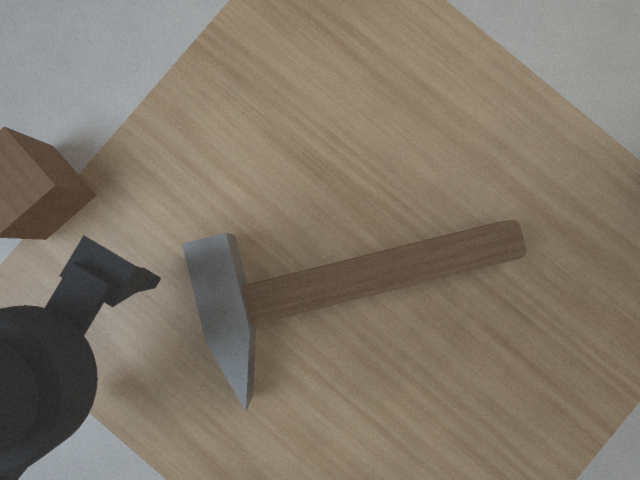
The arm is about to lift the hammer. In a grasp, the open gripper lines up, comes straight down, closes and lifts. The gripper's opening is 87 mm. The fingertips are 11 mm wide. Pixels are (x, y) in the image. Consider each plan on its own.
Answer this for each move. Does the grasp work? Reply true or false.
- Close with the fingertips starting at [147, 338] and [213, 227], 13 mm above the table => false
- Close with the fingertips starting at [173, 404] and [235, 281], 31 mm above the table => false
